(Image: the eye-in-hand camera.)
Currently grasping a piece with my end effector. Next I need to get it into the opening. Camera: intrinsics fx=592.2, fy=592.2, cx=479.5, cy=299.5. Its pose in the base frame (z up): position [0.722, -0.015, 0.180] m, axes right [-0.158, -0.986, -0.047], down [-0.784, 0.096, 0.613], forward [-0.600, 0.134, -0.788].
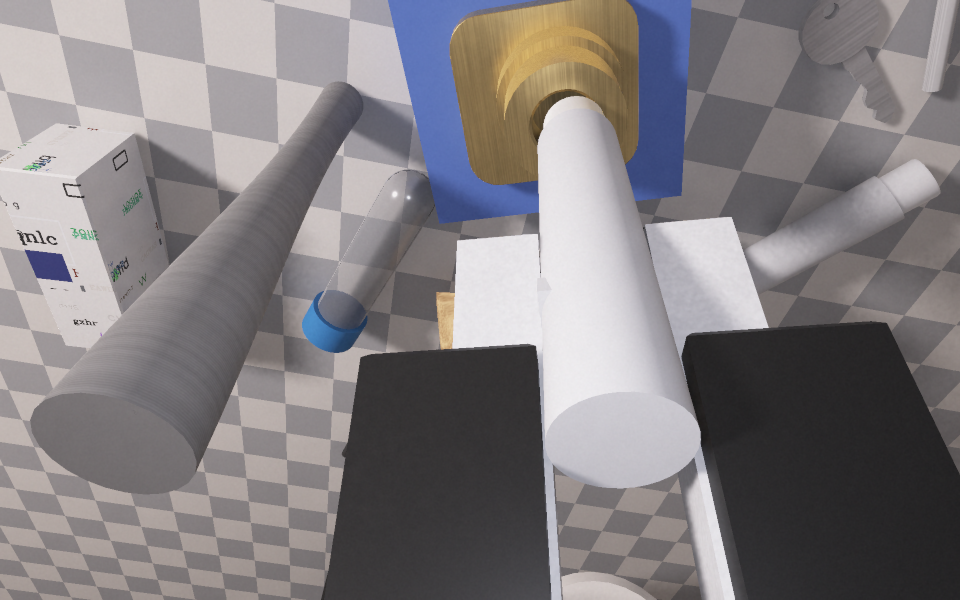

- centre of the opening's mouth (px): (565, 125)
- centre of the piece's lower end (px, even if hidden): (574, 125)
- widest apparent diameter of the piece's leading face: 60 px
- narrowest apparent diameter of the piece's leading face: 55 px
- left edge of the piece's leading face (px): (545, 132)
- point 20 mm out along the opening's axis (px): (572, 165)
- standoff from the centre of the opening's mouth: 0.3 mm
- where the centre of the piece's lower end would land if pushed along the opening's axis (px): (573, 125)

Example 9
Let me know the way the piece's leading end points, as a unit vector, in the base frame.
[0.01, -0.02, -1.00]

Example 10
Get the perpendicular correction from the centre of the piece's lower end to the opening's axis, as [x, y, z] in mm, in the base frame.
[0.2, 1.9, 0.0]

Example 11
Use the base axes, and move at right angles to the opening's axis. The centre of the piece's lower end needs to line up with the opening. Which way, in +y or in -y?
+y

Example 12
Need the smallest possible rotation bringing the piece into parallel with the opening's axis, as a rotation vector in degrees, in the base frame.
[1, 1, 0]

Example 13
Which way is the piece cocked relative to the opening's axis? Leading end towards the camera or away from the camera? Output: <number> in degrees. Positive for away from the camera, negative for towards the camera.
0

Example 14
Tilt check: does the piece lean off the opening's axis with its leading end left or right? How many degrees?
1° right
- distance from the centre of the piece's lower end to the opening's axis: 1.9 mm
